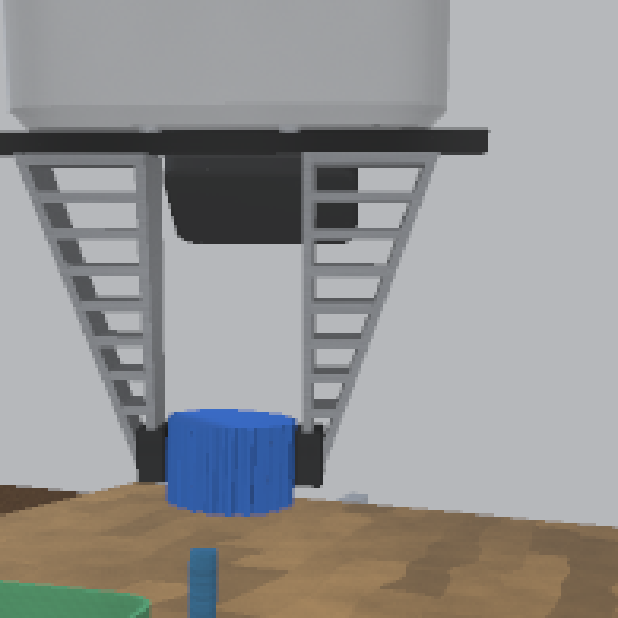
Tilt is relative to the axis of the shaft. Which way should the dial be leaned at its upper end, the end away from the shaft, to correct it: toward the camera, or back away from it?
Back away from it
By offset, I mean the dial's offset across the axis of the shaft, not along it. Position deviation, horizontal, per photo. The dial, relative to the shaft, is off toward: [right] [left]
Right
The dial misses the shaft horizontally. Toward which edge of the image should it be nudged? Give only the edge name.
left
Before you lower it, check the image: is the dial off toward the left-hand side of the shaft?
No
